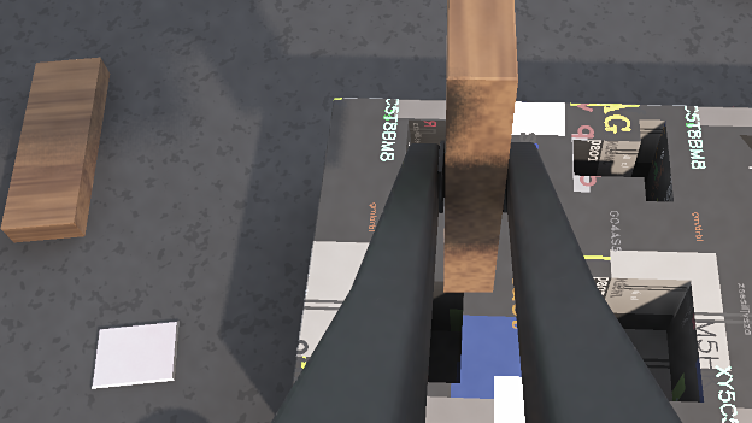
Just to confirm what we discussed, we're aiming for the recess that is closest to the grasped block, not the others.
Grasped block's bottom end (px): [467, 241]
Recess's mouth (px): [435, 330]
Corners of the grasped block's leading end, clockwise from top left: [444, 192], [490, 193], [492, 293], [443, 292]
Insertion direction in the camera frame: [0.02, 0.55, 0.84]
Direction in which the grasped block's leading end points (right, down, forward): [-0.02, 0.57, 0.82]
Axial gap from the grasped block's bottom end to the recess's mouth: 57.4 mm
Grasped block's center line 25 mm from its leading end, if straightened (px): [466, 182]
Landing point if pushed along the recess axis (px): [469, 336]
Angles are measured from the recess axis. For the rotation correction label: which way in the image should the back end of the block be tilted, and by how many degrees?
Left, 2°
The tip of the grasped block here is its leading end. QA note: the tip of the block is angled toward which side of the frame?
Left
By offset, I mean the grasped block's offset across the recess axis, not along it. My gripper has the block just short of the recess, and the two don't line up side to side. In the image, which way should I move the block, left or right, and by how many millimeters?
Left, 9.2 mm
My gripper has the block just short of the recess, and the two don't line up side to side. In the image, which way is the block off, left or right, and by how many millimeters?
Right, 9.2 mm
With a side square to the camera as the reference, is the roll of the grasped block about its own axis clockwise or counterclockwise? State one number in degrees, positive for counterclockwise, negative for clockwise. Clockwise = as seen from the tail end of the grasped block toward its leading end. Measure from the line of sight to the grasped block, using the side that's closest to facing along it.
3
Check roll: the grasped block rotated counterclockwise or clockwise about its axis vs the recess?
Counterclockwise
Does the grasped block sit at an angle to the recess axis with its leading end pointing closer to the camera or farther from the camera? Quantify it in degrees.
2 degrees closer
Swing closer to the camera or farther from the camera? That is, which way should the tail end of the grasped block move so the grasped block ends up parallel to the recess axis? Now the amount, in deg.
2 degrees closer
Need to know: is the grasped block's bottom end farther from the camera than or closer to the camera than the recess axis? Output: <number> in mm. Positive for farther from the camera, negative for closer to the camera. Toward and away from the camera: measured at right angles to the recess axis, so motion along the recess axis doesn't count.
-2.5
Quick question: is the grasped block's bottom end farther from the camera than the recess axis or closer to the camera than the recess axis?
Closer
